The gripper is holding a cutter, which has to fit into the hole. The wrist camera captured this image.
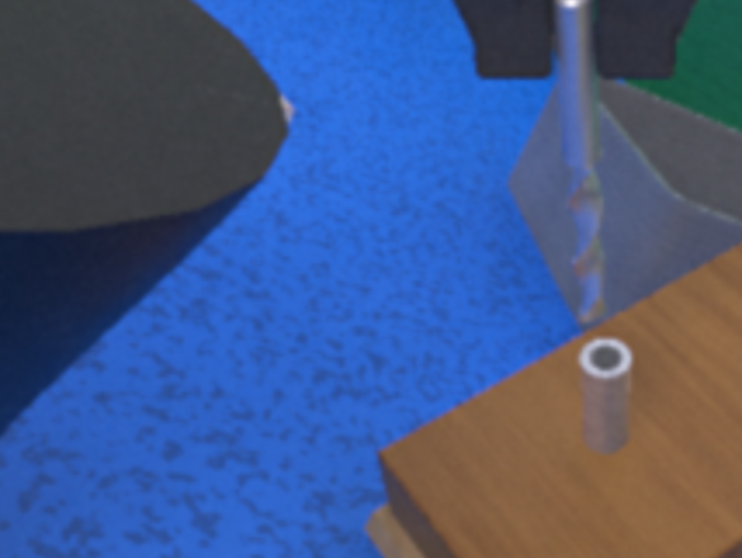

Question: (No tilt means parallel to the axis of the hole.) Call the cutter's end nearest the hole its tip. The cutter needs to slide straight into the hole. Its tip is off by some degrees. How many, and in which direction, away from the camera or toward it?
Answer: 2 degrees, away from the camera.
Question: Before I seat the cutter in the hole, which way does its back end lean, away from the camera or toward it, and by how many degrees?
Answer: Toward the camera, by 2 degrees.
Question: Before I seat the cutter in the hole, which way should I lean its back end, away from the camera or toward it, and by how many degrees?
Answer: Away from the camera, by 2 degrees.
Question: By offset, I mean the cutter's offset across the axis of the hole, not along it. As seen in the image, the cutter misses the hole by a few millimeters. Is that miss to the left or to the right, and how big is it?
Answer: To the left, 2.1 mm
